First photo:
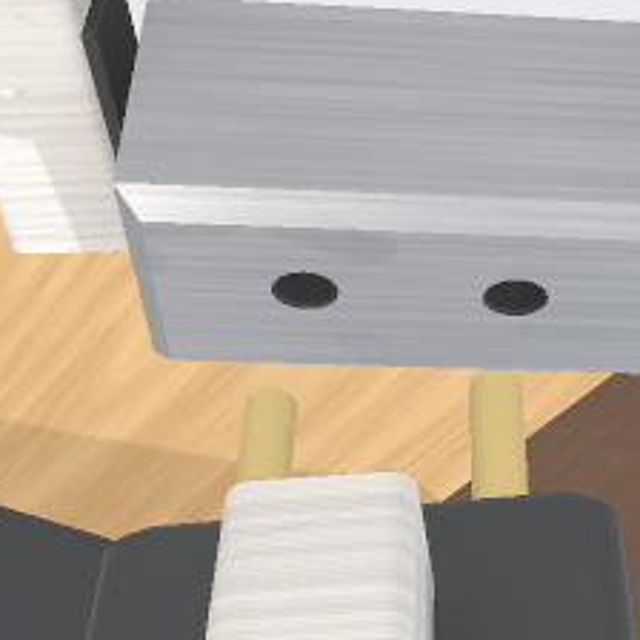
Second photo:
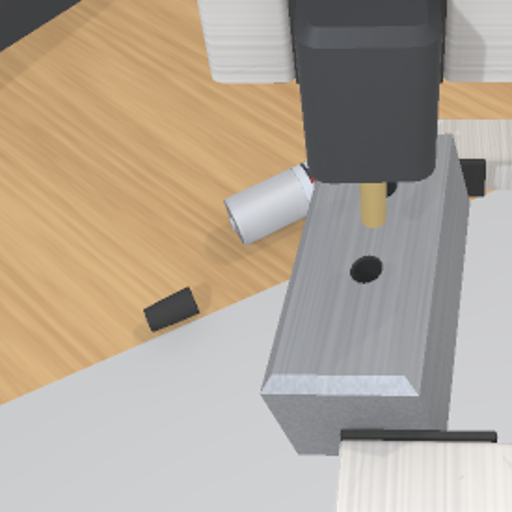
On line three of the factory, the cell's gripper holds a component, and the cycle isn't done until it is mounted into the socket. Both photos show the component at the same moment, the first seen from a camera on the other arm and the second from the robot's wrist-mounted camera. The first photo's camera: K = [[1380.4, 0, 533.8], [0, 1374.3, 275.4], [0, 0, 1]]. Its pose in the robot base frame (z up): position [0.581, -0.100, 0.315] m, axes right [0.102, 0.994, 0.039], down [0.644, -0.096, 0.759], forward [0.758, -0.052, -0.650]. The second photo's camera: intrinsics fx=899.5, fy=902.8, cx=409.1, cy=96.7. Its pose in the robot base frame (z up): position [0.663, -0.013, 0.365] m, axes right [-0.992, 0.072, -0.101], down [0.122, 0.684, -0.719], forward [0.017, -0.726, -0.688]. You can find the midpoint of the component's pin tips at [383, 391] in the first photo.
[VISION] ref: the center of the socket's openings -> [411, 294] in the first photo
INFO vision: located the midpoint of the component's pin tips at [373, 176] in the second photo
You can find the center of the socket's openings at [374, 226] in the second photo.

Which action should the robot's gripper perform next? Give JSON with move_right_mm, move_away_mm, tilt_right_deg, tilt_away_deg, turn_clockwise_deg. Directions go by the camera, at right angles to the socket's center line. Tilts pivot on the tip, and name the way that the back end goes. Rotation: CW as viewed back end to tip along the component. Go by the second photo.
{"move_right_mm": -2.8, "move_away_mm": -1.0, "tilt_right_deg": -12, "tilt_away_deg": 5, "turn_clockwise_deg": 9}
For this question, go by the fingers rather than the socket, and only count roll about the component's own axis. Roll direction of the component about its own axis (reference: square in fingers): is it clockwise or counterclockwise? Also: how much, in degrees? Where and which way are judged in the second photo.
counterclockwise, 1 degree
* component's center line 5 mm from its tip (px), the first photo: [381, 436]
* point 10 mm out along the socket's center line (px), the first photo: [408, 390]
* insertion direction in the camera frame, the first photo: [-0.03, -0.82, 0.56]
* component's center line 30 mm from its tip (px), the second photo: [370, 49]
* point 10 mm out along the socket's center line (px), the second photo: [361, 191]
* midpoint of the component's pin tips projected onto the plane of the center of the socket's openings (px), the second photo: [387, 217]
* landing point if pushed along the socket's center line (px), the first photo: [388, 280]
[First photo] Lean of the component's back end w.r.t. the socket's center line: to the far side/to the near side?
near side
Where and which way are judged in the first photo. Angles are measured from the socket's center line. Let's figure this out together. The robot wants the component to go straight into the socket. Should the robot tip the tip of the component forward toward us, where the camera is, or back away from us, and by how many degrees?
Forward toward us, 13 degrees.
